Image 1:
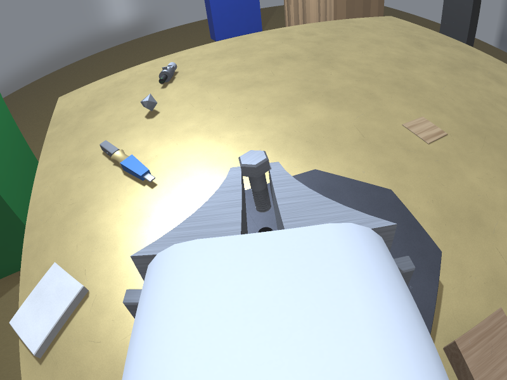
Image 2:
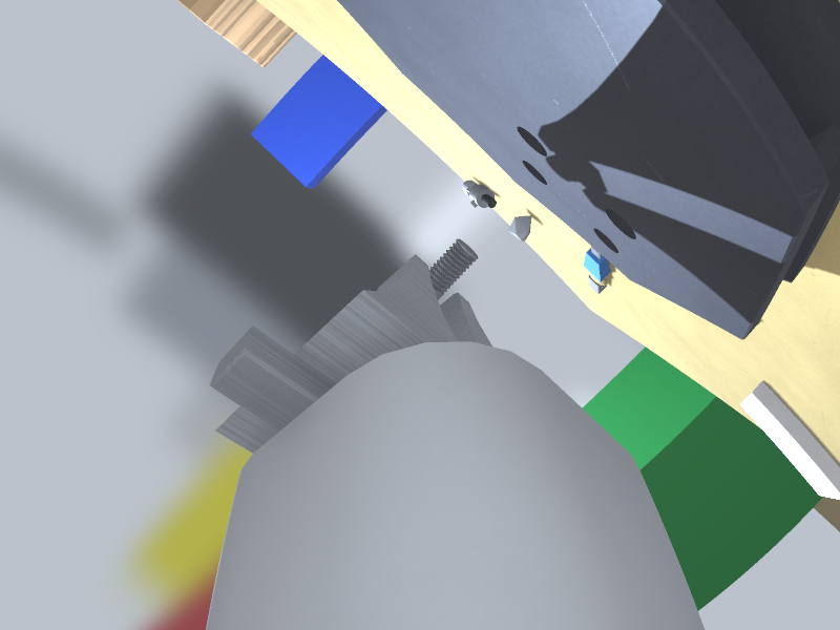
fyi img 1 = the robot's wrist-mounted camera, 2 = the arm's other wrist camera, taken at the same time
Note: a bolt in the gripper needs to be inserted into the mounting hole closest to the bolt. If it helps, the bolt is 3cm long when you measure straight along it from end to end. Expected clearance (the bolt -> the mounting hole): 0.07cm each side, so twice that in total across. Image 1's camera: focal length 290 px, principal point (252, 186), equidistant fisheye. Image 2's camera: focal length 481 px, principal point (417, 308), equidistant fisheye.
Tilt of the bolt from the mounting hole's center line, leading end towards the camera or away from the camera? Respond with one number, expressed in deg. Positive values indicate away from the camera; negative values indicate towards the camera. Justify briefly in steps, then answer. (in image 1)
If it were straight, the bolt would be seen about 41° from end-on
It's seen about 48° from end-on
Its tail end leans 48 - 41 = 7° away from the camera, so its leading end points towards the camera
Answer: -7
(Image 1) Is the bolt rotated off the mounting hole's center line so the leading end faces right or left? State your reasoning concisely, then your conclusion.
Leading end at (263, 207)
30 mm back along its center line: (252, 157)
If it were straight, that would be at (258, 161)
The difference has a component of 5.2 px left
At about 2.32 px/mm, that's 5.2 / 2.32 = 2.2 mm
Its tail end leans asin(2.2 / 30) = 4° that way, so its leading end points right
Answer: Right
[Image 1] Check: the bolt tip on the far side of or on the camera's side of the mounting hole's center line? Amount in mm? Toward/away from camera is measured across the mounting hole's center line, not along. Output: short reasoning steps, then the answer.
Image 1: leading end at (263, 207), mounting hole at (265, 233)
Image 2: leading end at (468, 248), mounting hole at (534, 172)
Let g be the gap along the axis, d the offset away from image 1's camera, and s the offset to the right in image 1
s ≈ 0.2 mm
In image 1 it looks 13.1 mm out along the axis: 0.59 g + 0.81 d = 13.1
In image 2 it looks 26.8 mm out along the axis: 0.98 g + 0.17 d - 0.08 s = 26.8
Solving: g = 28.1 mm, d = -4.3 mm
Answer: 4.3 mm to the camera's side
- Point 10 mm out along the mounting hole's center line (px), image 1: (264, 223)
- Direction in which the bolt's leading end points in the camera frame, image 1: [0.18, 0.77, 0.61]
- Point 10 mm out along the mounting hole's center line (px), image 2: (509, 197)
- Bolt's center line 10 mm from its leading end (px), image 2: (443, 274)
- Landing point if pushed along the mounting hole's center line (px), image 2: (540, 174)
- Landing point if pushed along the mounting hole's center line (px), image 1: (266, 239)
